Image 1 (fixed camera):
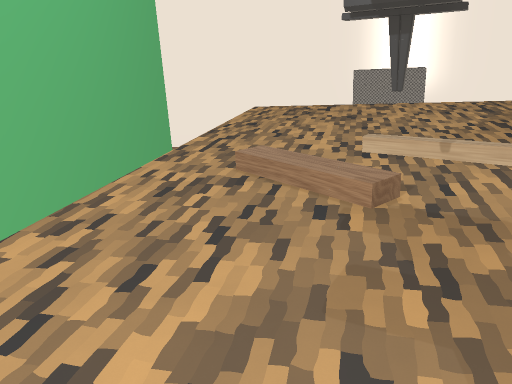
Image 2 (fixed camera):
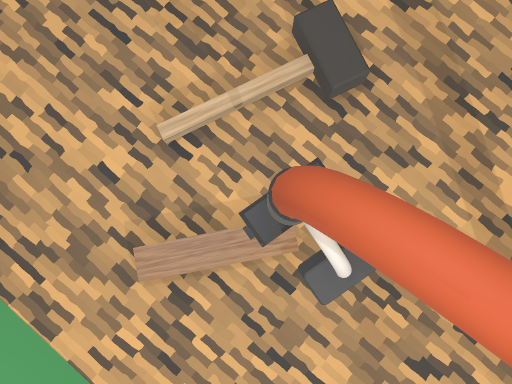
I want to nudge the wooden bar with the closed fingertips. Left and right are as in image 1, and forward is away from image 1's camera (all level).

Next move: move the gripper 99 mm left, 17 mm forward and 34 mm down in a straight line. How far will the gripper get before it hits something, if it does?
All the way
